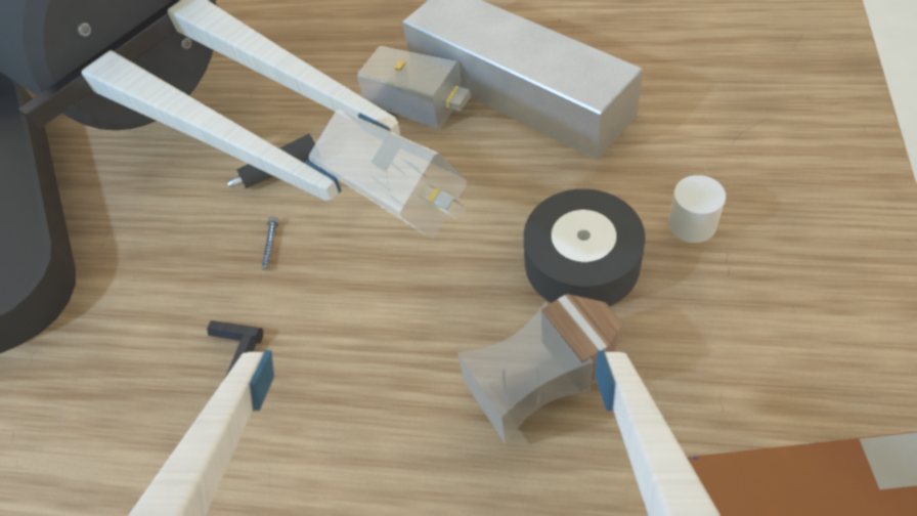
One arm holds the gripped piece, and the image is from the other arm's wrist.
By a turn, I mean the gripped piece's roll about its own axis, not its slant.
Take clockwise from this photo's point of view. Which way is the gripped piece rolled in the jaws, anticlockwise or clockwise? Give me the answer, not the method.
Anticlockwise

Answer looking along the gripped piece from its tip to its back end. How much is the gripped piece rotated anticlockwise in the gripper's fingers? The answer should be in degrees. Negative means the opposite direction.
24

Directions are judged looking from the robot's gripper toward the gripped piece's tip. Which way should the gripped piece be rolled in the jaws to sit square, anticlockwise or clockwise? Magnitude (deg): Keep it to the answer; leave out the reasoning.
24° anticlockwise
